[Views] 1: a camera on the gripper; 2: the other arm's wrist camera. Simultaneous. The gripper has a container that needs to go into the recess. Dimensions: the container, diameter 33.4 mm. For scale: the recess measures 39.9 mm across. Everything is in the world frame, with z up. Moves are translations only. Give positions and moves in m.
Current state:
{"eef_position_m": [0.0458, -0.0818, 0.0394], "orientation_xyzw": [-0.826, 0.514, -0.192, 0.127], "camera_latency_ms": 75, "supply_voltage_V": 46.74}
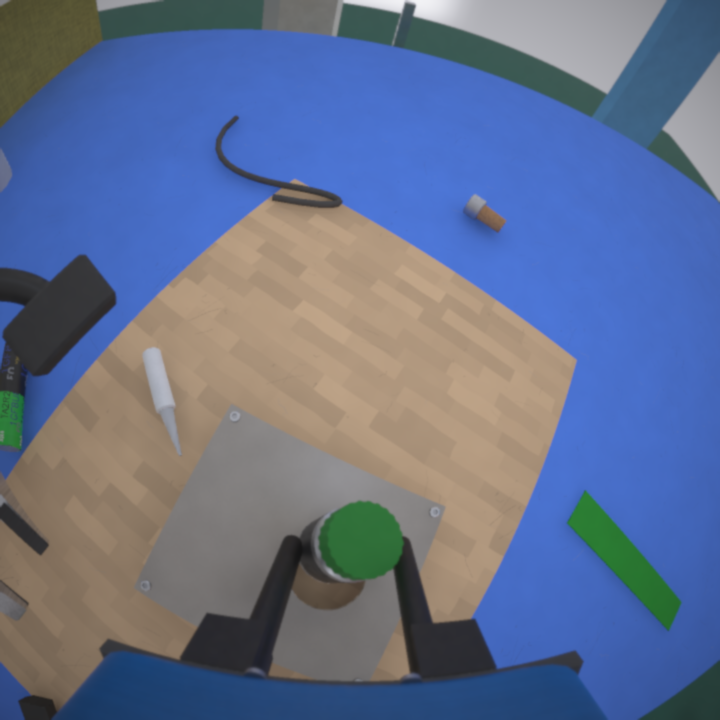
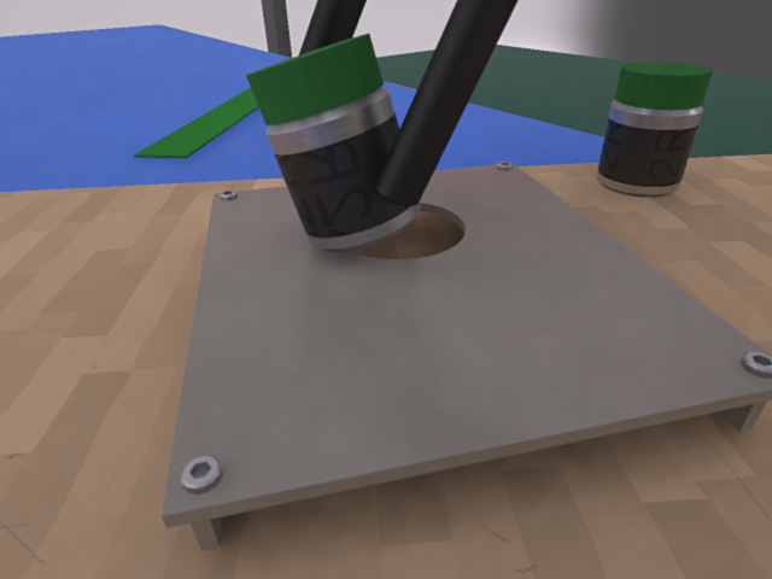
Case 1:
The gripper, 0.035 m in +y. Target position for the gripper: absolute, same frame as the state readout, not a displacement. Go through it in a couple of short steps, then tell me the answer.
Now at [0.0458, -0.0818, 0.0394]
Move by [0.0000, 0.0350, 0.0000]
x: 0.0458 + 0.0000 = 0.0458
y: -0.0818 + 0.0350 = -0.0468
z: 0.0394 + 0.0000 = 0.0394
=> [0.0458, -0.0468, 0.0394]
